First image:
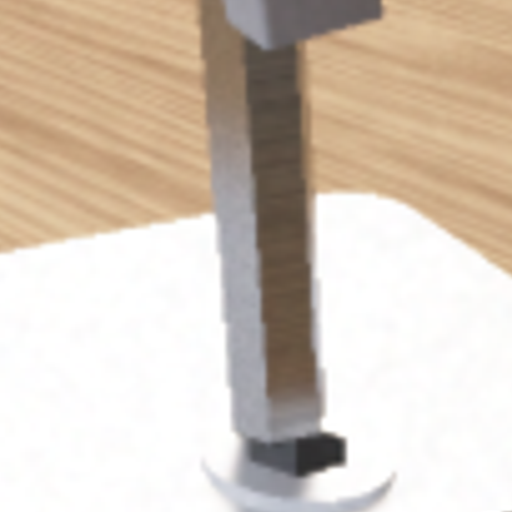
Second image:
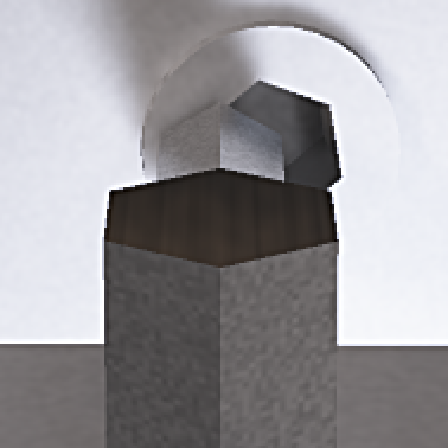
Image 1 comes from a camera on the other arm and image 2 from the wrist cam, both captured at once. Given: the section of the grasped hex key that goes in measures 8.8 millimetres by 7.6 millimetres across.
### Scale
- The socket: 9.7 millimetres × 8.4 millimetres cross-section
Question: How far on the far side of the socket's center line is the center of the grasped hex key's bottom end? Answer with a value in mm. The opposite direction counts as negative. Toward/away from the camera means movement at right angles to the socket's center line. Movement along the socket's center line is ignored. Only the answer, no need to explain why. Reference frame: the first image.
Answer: 3
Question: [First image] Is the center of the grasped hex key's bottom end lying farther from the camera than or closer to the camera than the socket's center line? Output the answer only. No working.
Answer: Farther
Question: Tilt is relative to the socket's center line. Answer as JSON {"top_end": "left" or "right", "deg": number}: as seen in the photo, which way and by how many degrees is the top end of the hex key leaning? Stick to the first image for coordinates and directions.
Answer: {"top_end": "left", "deg": 6}
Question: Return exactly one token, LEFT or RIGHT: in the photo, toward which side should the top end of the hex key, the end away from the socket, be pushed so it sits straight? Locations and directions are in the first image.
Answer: RIGHT
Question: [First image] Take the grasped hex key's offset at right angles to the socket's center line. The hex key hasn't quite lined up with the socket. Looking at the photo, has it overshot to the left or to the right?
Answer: It has overshot to the left.
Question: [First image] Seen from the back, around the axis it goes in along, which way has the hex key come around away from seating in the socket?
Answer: Clockwise
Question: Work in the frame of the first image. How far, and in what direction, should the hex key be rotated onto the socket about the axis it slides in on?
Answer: 9 degrees counterclockwise
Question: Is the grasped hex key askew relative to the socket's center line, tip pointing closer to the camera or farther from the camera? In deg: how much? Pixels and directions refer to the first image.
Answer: 1° closer
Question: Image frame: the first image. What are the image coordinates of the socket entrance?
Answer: (299, 448)
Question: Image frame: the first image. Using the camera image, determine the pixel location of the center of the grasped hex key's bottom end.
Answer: (279, 425)
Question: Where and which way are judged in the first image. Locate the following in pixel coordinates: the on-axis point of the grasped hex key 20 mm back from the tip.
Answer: (265, 209)
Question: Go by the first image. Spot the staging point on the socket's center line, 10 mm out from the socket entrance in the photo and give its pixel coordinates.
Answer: (306, 343)
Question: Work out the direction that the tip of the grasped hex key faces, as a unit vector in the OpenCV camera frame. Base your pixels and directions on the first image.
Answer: [0.08, 0.92, 0.38]
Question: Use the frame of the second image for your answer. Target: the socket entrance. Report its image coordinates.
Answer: (271, 153)
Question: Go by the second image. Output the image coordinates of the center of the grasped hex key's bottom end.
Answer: (220, 164)
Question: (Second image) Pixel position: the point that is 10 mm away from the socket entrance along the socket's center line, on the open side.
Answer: (286, 197)
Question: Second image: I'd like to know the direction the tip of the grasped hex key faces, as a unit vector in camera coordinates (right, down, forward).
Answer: [0.02, -0.23, 0.97]
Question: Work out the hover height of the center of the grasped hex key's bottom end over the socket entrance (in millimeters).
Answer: 1
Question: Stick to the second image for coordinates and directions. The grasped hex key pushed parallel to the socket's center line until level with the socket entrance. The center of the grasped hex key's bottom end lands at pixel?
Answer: (220, 162)
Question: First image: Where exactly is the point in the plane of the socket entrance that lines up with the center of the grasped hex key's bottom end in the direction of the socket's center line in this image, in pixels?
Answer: (279, 430)
